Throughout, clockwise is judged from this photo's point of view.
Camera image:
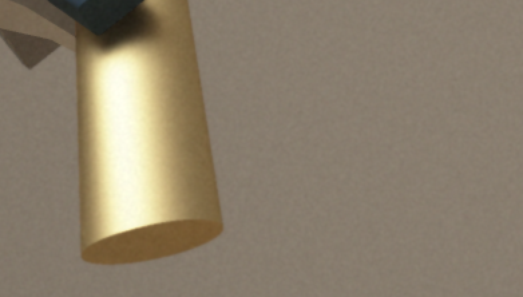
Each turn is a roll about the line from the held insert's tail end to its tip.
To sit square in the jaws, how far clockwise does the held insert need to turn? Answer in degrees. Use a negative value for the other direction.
-16
